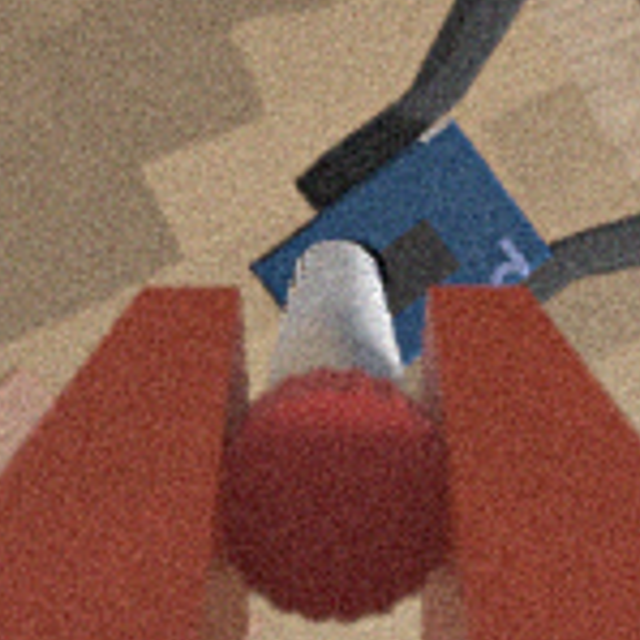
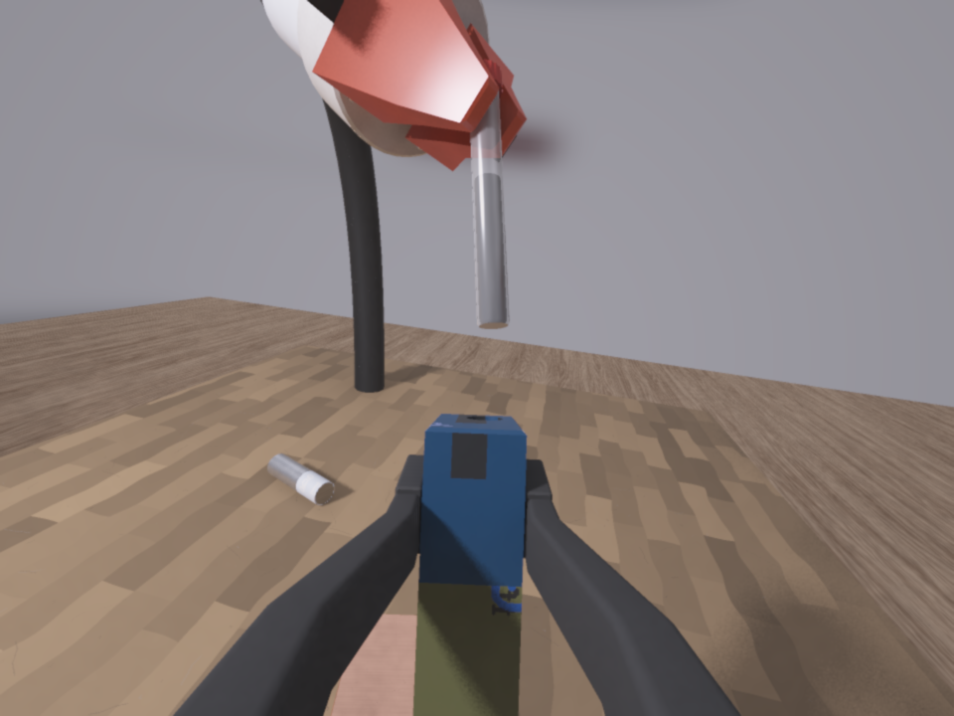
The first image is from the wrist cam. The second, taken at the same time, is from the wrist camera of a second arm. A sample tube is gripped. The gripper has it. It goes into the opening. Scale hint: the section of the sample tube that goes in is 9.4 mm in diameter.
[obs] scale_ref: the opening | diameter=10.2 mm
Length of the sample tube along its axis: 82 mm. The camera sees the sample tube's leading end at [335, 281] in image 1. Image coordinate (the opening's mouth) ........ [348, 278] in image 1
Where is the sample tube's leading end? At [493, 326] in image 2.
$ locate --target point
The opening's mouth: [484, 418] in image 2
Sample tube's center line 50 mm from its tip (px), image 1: [335, 375]
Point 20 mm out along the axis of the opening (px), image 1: [359, 279]
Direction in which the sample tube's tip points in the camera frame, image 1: [0.00, -0.22, 0.98]
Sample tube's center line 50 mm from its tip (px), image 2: [486, 166]
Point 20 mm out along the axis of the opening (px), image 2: [487, 346]
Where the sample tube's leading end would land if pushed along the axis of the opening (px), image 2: [490, 417]
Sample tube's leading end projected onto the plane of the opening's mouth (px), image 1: [324, 280]

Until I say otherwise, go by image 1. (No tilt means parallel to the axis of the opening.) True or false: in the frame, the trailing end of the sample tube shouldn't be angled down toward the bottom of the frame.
True

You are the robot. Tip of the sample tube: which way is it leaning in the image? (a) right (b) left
a

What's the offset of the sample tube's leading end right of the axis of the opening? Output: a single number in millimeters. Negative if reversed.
-3.0

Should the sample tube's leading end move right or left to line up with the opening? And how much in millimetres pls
Right, 3.0 mm
